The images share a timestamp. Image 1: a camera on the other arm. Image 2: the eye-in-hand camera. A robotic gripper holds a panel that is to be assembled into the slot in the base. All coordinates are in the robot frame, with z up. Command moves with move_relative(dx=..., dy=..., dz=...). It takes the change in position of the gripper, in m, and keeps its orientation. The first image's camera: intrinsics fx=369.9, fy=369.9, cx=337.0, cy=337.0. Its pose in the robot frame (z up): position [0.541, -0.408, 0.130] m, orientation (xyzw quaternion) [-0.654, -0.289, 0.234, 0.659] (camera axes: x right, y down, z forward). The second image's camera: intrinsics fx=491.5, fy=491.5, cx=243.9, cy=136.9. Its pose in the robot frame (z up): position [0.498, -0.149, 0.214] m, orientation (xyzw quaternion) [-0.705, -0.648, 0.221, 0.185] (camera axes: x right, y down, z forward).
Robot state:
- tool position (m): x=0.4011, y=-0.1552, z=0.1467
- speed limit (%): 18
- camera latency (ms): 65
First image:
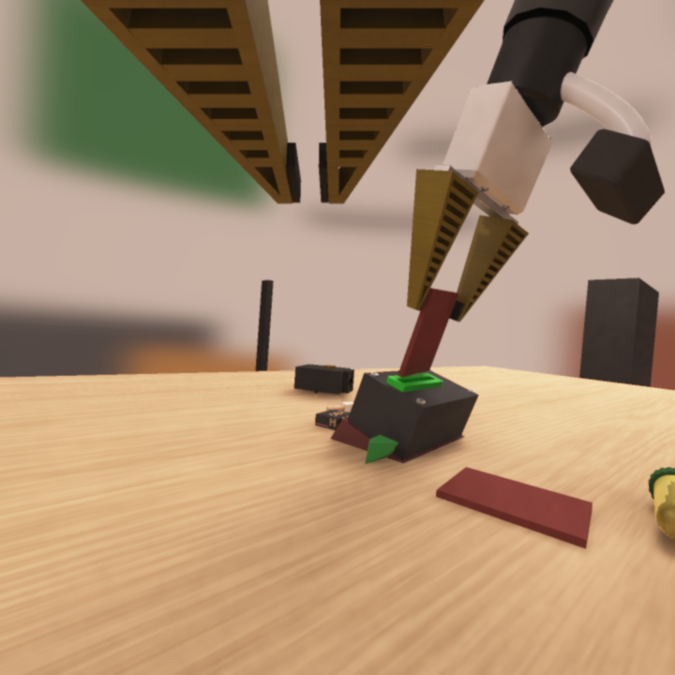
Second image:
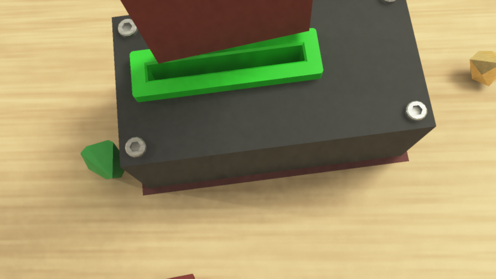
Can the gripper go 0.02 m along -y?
move_relative(dx=0.0000, dy=-0.0200, dz=0.0000)
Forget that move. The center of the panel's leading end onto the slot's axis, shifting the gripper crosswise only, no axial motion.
move_relative(dx=0.0053, dy=-0.0029, dz=-0.0017)
